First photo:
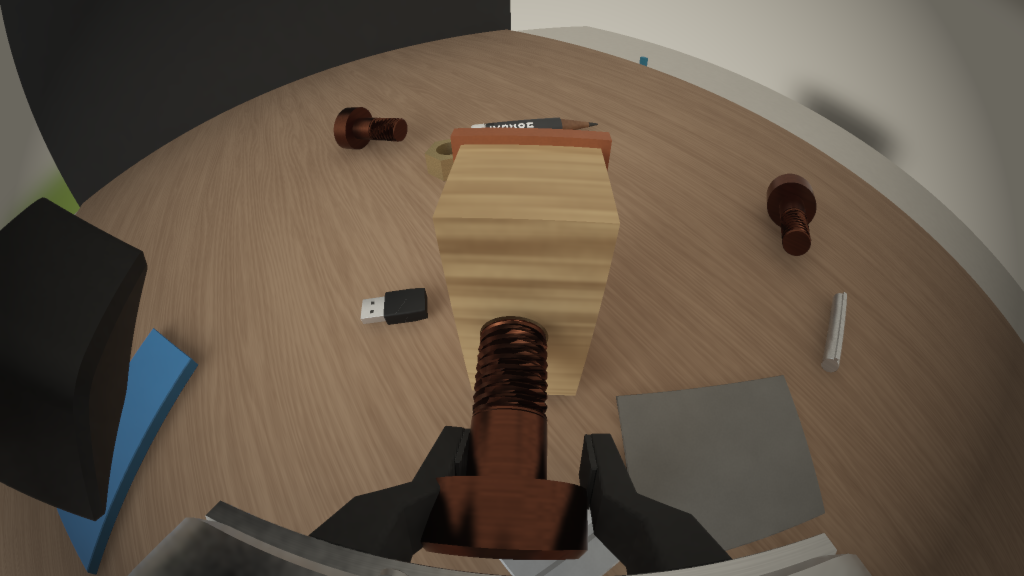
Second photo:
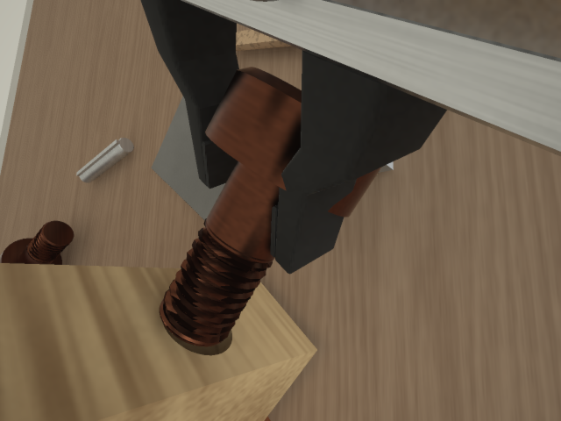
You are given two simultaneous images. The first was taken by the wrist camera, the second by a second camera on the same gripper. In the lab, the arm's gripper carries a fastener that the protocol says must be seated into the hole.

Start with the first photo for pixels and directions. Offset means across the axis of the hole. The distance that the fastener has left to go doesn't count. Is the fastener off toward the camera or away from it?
toward

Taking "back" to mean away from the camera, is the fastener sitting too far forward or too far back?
too far forward

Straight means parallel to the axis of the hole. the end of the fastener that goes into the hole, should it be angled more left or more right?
right

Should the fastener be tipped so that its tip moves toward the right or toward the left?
Its tip should move toward the right.

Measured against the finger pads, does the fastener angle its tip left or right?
left

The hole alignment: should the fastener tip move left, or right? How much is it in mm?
right, 0.2 mm
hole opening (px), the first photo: (514, 336)
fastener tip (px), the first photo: (513, 337)
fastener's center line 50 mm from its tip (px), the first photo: (504, 512)
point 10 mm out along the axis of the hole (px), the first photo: (511, 365)
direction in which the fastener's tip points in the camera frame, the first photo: [0.04, -0.75, 0.66]
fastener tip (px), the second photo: (193, 319)
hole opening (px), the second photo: (198, 324)
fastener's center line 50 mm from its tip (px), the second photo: (290, 153)
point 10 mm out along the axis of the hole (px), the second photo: (216, 295)
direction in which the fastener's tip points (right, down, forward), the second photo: [-0.50, 0.84, 0.22]
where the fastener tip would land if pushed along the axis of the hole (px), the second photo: (190, 325)
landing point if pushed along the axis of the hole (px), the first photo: (513, 331)

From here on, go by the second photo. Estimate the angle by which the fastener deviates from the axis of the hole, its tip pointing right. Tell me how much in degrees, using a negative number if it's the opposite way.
+1
